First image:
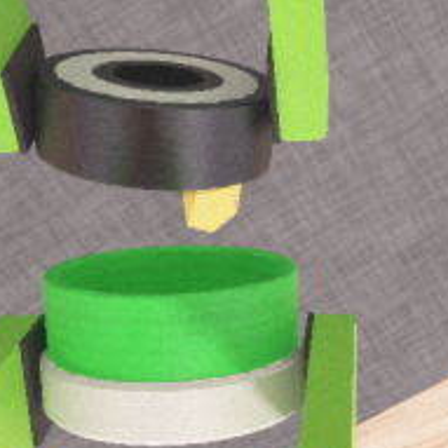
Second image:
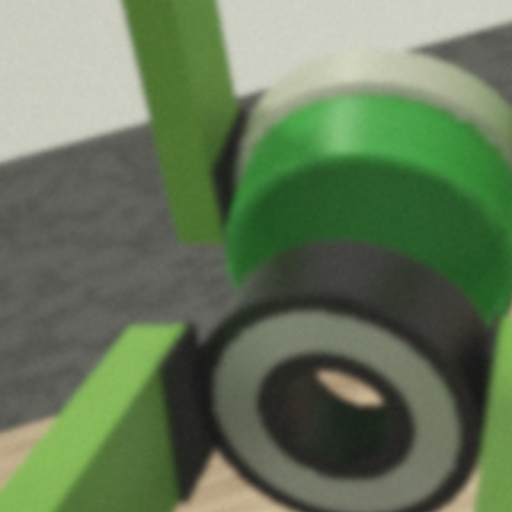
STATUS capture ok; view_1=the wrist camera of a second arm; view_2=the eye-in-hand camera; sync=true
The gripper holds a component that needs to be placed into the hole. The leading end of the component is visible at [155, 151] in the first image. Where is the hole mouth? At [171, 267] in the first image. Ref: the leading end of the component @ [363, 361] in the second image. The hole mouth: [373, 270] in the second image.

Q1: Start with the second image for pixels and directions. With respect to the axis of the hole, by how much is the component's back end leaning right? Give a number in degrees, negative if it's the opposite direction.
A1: -10
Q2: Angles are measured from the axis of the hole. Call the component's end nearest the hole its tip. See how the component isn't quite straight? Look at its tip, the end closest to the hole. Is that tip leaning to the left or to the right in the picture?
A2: Right
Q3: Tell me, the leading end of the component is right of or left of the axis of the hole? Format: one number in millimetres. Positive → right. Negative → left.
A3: 1
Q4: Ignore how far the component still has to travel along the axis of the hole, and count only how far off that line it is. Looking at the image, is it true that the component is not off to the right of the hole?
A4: No
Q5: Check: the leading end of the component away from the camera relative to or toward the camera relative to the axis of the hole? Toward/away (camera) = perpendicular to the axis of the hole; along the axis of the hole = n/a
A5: toward
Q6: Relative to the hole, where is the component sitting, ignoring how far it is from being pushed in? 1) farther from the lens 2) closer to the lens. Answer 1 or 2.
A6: 2
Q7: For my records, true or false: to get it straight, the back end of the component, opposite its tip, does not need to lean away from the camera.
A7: False
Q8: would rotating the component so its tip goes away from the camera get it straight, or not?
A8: no
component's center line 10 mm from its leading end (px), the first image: [158, 92]
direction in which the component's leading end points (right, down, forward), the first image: [-0.11, 0.90, 0.43]
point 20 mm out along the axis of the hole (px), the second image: [354, 369]
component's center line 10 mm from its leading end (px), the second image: [341, 405]
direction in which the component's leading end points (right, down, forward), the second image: [0.17, -0.56, 0.81]
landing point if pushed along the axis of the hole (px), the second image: [381, 262]
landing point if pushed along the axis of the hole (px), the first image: [161, 269]
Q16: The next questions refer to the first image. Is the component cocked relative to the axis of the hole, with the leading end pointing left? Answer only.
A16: yes
